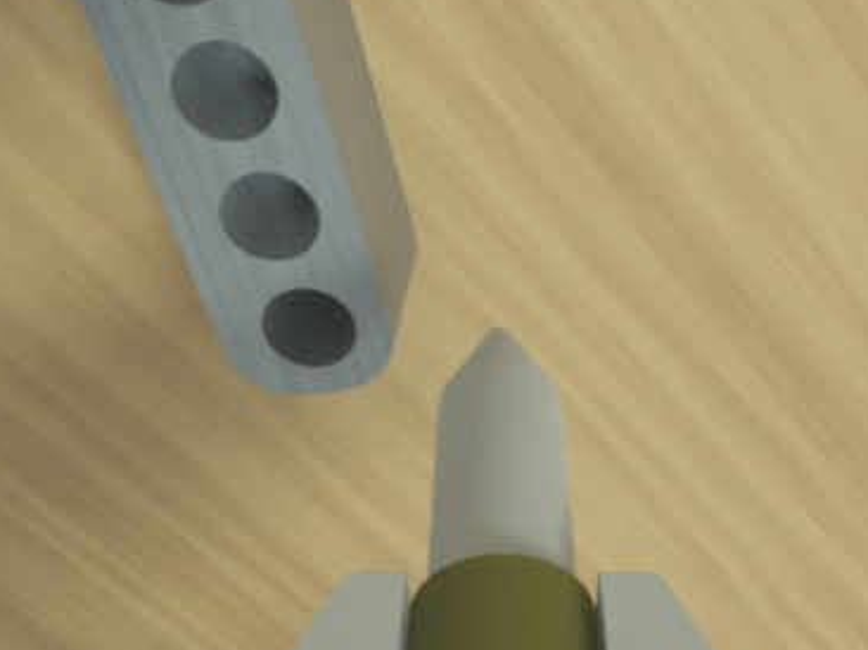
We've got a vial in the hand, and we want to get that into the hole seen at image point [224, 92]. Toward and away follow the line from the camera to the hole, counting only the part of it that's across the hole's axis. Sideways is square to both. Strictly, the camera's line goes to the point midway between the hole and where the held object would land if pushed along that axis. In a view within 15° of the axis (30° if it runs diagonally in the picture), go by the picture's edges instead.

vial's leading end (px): (499,338)
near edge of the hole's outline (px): (238,44)
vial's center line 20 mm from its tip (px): (500,462)
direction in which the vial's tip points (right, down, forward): [-0.01, -0.51, 0.86]
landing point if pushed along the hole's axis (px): (511,222)
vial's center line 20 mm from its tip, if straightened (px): (487,456)

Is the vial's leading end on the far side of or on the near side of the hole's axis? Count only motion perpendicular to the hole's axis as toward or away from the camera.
far side

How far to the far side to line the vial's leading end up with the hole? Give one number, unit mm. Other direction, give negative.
-2.9

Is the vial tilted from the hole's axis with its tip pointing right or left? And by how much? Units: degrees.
4° left

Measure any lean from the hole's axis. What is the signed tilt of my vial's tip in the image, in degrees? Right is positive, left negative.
-4°

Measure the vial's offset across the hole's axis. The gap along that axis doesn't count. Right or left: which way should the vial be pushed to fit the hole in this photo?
It should be pushed to the left.

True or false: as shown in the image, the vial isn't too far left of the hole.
True
